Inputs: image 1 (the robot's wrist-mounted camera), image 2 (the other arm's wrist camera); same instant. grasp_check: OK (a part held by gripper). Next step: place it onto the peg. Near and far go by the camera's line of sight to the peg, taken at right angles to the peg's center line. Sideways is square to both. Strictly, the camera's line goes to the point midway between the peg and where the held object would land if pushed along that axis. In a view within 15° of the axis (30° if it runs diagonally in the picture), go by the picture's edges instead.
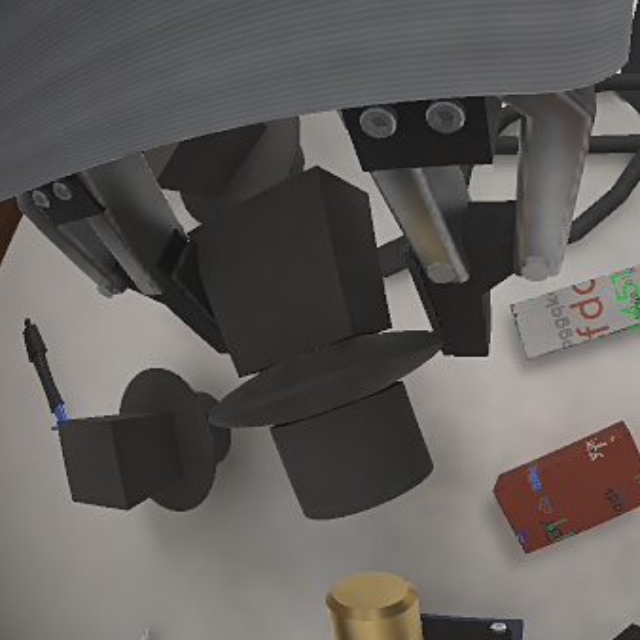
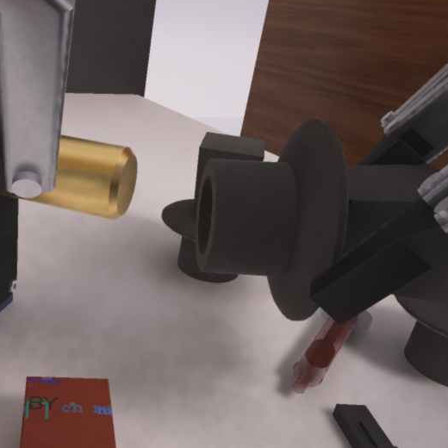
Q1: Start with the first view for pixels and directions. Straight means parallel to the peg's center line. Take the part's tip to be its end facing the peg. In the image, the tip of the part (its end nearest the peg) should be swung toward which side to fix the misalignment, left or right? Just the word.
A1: left
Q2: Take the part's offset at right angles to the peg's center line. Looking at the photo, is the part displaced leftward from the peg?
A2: No
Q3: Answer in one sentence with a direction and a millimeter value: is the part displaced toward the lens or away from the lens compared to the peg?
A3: It is displaced 3.2 mm away from the lens.
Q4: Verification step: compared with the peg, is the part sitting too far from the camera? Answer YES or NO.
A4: YES
